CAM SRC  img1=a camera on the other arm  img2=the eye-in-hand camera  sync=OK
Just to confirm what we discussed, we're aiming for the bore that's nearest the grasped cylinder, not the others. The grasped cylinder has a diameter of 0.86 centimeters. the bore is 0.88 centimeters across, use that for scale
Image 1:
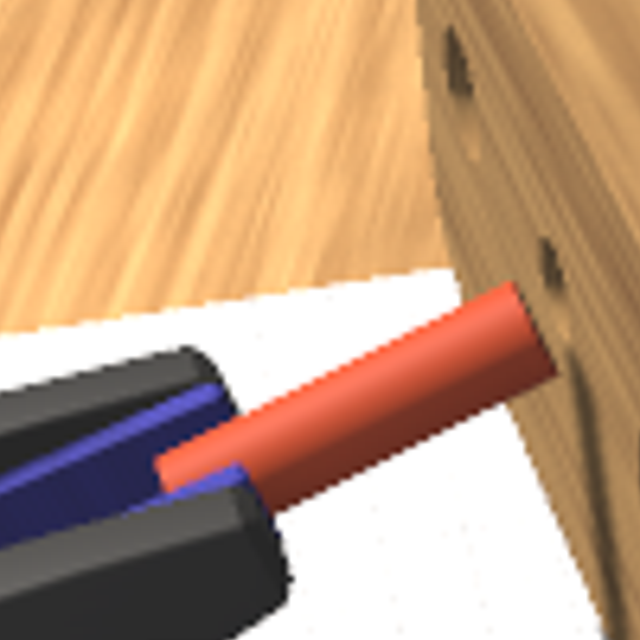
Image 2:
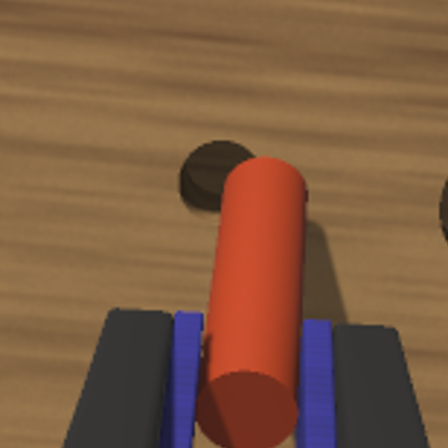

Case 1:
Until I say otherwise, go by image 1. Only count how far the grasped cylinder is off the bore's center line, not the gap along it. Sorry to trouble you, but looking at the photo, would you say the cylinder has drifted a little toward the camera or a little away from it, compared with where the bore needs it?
toward
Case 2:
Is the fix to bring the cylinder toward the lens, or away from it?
Away from the lens, 3.6 mm.
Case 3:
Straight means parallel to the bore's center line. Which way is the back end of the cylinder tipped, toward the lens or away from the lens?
Away from the lens
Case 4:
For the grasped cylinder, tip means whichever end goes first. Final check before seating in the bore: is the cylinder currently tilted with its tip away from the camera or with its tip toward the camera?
It is tilted with its tip 14° toward the camera.
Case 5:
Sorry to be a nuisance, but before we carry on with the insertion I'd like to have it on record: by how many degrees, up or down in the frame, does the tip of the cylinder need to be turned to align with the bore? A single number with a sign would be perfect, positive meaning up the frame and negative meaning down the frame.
-14°
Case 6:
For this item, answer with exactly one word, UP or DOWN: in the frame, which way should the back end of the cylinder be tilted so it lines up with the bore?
UP
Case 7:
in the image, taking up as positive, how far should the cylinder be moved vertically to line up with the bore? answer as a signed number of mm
+2.8 mm
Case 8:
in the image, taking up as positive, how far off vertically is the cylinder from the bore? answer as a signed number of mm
-2.8 mm
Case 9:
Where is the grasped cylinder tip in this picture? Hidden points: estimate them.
(535, 327)
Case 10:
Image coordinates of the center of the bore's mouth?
(555, 288)
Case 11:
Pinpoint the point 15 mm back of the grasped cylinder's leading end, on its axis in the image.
(370, 410)
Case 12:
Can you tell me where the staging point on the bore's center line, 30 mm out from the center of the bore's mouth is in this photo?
(194, 366)
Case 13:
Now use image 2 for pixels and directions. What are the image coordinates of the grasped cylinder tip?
(265, 193)
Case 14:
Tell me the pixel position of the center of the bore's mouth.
(221, 182)
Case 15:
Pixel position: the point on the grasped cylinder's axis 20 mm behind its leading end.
(254, 319)
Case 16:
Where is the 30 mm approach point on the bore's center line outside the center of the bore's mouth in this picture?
(215, 270)
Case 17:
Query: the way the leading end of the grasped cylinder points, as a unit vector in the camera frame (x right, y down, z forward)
[0.01, -0.39, 0.92]
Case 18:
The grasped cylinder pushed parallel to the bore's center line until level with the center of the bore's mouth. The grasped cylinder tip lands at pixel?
(265, 186)
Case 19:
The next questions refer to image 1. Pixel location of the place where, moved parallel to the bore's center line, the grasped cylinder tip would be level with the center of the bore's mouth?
(571, 320)
